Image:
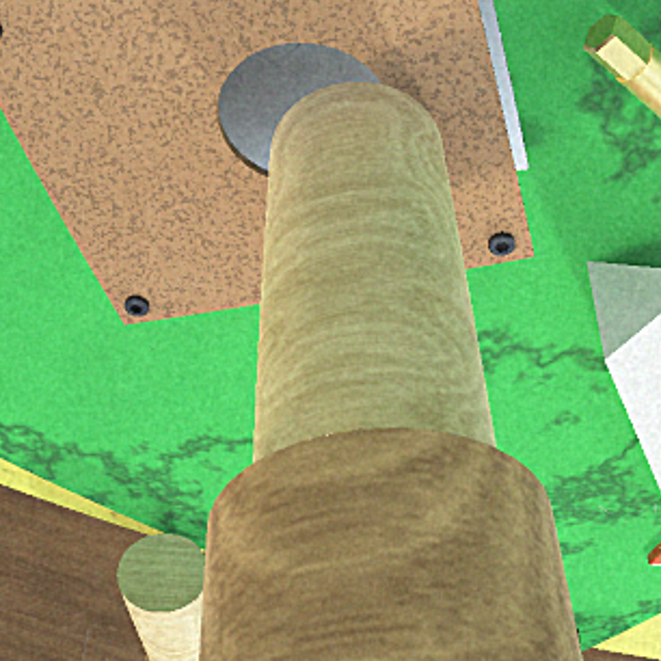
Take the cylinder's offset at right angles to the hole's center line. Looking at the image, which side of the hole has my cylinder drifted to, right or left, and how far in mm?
Right, 9.7 mm

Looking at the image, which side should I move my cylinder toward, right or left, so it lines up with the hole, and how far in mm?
Left, 9.7 mm

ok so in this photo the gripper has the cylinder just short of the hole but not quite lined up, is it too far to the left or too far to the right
too far to the right

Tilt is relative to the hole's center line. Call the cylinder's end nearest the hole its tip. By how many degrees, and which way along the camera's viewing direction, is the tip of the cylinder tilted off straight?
4° away from the camera

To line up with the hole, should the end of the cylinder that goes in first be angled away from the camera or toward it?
toward

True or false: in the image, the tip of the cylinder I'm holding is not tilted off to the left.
False

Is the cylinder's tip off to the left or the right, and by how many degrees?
The left, 3°

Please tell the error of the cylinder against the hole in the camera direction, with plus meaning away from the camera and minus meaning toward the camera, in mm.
+5.3 mm

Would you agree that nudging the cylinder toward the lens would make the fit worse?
No

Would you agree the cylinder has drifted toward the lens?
No
